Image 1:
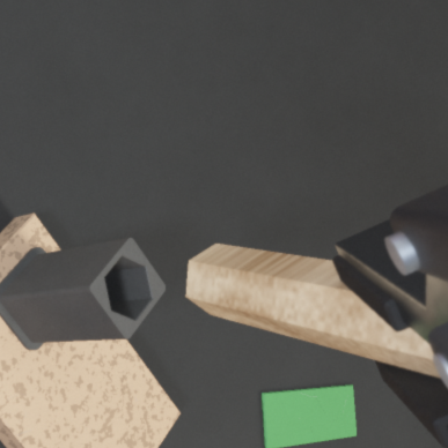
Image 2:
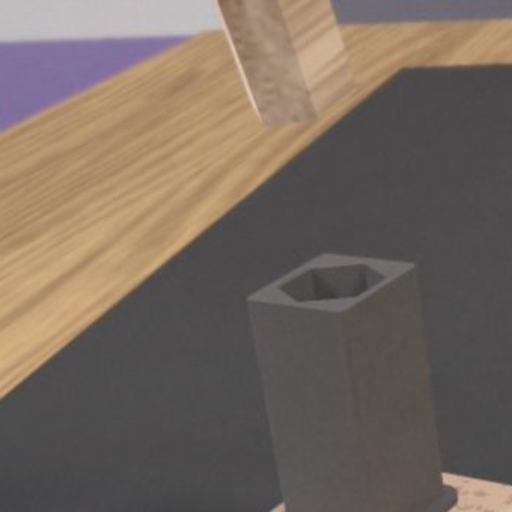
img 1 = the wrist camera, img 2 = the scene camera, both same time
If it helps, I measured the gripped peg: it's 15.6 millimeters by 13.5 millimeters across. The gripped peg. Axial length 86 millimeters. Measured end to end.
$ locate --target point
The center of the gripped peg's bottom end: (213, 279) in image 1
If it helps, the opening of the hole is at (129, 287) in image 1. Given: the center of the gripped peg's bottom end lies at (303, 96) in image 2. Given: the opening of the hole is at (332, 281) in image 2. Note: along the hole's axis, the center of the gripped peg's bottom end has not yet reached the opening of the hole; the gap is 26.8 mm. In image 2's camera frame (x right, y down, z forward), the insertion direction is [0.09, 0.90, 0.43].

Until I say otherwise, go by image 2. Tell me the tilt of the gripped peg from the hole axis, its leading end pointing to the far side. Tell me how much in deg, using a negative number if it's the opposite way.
14.0
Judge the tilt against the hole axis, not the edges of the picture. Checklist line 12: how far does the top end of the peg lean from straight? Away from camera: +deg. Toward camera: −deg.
-14.0°
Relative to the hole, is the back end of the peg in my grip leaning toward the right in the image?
No
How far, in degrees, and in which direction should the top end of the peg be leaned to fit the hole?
9.5° to the right
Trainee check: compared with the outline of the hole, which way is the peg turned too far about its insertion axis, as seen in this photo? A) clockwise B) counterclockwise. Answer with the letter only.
A
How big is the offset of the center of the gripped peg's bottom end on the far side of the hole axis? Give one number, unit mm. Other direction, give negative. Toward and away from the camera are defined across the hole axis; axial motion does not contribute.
-0.1
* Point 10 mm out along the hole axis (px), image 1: (158, 284)
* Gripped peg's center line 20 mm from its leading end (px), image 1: (274, 292)
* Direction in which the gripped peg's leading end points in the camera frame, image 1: [-0.42, -0.09, 0.90]
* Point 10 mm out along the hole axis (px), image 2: (322, 214)
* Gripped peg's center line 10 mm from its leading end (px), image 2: (280, 29)
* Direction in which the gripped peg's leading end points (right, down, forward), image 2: [0.22, 0.74, 0.64]
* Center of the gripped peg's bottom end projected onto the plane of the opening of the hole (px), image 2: (332, 281)
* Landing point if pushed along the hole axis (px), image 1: (129, 288)
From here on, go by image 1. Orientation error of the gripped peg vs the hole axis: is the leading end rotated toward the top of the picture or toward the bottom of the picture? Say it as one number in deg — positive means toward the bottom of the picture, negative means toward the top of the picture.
-11.0
